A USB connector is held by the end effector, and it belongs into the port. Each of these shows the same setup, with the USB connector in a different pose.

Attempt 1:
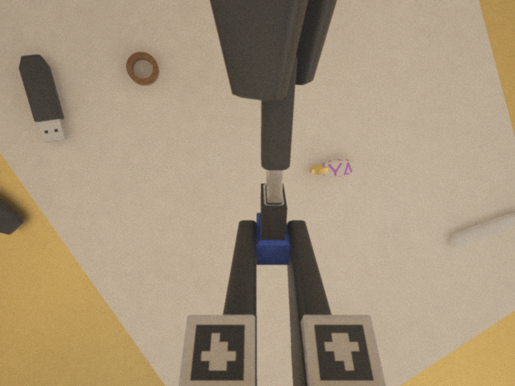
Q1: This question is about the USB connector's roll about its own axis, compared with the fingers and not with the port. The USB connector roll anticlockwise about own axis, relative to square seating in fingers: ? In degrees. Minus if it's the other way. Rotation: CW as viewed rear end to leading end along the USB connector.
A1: 27
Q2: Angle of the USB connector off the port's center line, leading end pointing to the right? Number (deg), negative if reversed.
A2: 0
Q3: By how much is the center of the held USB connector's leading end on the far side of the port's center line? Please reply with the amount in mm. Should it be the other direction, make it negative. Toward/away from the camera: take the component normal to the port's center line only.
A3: 0.1
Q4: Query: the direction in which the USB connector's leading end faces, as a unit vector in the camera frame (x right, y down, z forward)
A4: [0.00, 0.85, 0.53]

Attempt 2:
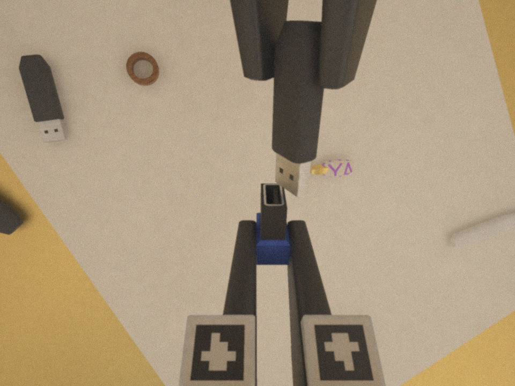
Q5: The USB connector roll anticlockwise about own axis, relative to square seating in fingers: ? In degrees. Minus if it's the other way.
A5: -28
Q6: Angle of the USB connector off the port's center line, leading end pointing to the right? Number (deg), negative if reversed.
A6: 0
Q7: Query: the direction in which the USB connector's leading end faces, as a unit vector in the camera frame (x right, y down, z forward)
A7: [0.00, 0.85, 0.53]

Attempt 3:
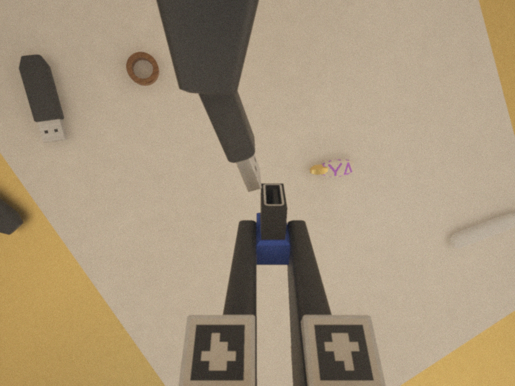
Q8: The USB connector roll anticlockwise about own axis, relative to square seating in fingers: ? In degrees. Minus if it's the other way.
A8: -1
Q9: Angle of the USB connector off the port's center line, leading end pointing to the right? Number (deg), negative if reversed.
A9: 18
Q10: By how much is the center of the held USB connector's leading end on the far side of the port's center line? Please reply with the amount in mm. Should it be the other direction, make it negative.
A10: 1.6
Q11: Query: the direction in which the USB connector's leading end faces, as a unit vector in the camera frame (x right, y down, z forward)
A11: [0.31, 0.75, 0.58]

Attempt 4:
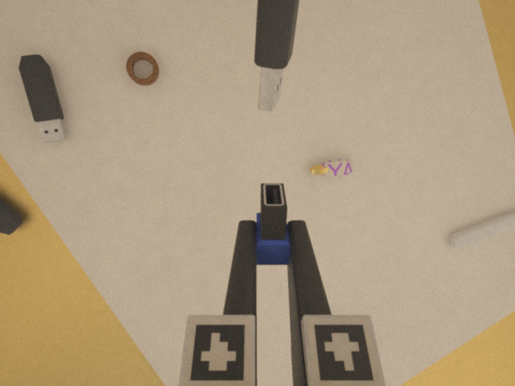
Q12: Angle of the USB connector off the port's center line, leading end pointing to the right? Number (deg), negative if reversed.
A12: -4
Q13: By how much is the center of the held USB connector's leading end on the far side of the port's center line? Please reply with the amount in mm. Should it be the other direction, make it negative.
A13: 4.1
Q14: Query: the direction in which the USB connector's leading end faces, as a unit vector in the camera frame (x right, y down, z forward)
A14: [-0.06, 0.75, 0.66]

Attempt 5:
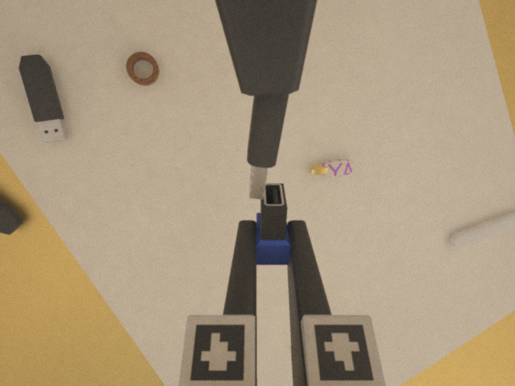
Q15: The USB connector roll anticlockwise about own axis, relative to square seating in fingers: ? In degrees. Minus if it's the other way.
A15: 4
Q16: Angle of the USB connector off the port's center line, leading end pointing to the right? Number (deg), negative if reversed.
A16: -7
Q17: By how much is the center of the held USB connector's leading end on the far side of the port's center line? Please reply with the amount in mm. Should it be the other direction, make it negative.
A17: -0.5
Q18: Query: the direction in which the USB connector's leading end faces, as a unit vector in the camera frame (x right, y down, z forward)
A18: [-0.13, 0.81, 0.57]

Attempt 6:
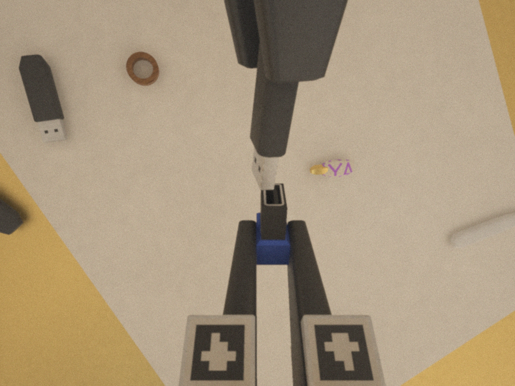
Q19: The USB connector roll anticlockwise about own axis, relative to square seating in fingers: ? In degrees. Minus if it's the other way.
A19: -6
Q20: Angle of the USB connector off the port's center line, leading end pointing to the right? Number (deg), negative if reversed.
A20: -6
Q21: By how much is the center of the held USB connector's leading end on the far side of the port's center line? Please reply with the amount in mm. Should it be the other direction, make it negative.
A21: 0.2
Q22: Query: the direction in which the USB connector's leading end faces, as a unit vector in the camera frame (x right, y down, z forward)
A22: [-0.11, 0.81, 0.58]

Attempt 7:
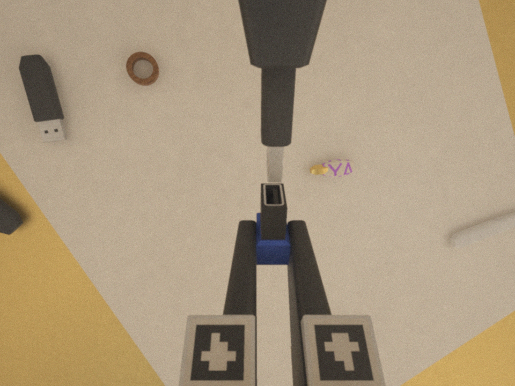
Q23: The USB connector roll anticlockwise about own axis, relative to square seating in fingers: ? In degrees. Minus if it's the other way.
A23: 0
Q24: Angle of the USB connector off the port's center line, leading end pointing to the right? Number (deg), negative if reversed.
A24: 0
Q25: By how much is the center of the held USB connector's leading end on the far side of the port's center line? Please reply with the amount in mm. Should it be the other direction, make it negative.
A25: 0.0
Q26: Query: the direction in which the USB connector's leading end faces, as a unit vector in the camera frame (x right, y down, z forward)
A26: [0.00, 0.85, 0.53]

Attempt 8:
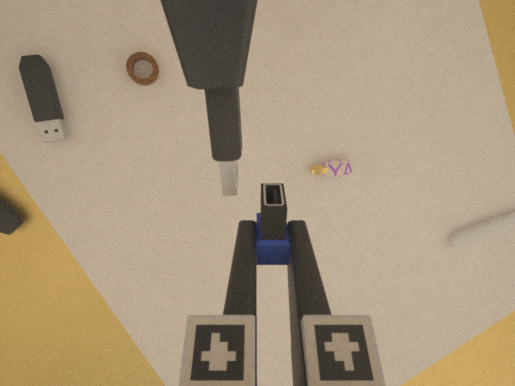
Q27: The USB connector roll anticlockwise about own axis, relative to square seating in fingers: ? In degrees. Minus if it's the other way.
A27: 0
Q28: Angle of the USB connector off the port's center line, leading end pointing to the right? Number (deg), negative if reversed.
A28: 2
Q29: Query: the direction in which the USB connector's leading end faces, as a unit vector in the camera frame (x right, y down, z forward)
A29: [0.04, 0.87, 0.50]
